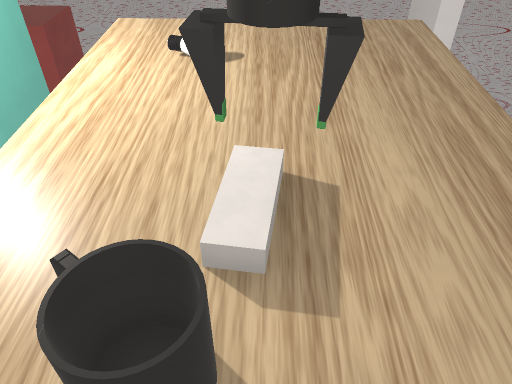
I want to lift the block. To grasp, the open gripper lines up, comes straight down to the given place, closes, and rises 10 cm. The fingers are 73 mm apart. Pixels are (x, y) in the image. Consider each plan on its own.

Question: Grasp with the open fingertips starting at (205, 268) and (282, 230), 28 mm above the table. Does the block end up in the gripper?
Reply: No.

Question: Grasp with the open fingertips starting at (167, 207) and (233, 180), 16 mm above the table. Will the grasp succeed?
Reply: No.

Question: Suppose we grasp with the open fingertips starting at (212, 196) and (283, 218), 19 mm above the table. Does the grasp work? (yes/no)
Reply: yes

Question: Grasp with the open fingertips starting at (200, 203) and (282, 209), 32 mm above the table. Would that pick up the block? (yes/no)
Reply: no

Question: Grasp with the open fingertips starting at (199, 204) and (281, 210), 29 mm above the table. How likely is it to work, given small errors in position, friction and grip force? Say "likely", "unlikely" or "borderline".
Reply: borderline

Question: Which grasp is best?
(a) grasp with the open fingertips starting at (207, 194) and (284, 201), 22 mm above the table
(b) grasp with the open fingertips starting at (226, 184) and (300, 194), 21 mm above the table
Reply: (a)
